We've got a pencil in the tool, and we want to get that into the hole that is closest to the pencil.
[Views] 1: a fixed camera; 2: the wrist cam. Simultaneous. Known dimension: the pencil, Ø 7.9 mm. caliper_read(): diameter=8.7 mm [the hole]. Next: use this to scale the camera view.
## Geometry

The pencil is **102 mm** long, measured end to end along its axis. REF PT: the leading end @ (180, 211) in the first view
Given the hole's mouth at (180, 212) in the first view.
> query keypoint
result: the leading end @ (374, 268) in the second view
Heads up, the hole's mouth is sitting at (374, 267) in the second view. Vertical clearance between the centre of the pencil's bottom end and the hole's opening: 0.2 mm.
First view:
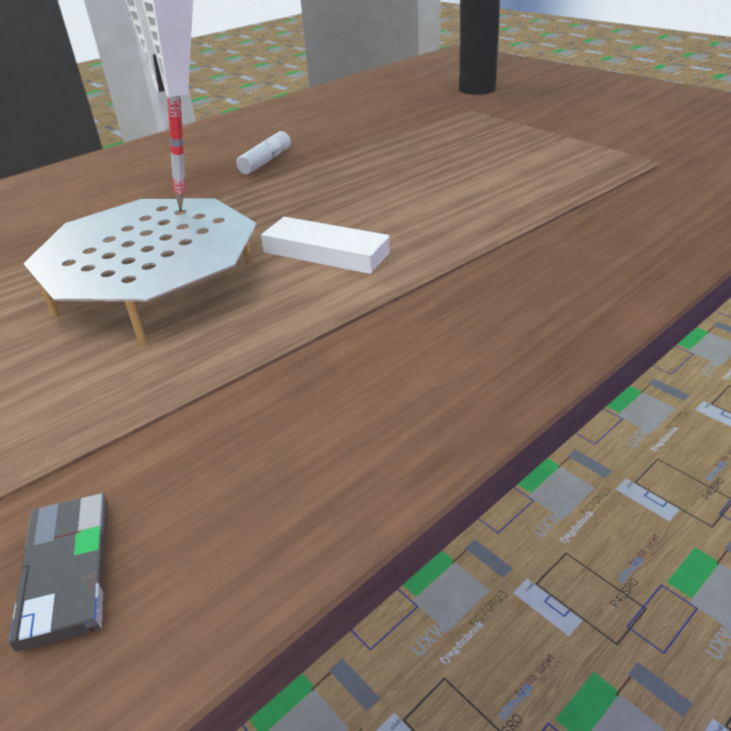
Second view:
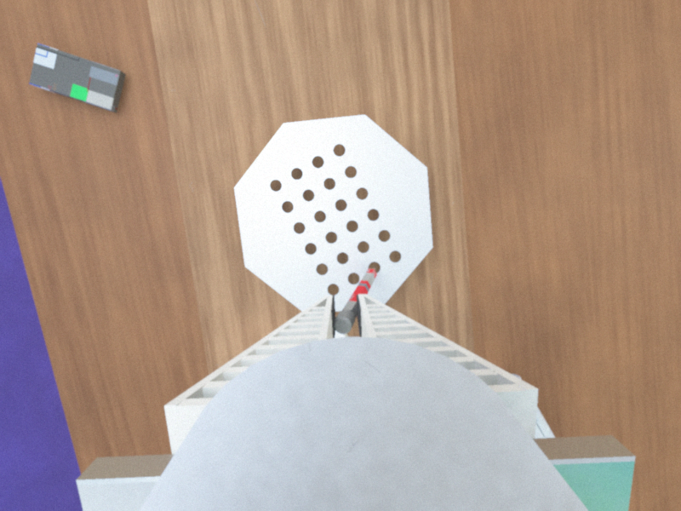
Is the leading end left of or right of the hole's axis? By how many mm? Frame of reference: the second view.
0.0 mm

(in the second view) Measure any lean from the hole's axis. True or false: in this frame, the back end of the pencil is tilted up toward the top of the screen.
False

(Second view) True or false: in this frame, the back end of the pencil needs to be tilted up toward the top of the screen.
True
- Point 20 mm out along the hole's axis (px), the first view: (173, 184)
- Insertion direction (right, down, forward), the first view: [0.05, 0.79, 0.61]
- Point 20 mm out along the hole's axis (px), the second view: (377, 272)

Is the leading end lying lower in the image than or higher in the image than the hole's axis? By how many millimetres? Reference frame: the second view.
Lower, 0.3 mm
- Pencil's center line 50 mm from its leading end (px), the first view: (176, 143)
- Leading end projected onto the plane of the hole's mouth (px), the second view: (374, 268)
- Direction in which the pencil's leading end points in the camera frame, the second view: [0.23, -0.20, 0.95]
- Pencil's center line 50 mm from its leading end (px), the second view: (362, 289)
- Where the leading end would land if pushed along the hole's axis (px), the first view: (180, 212)
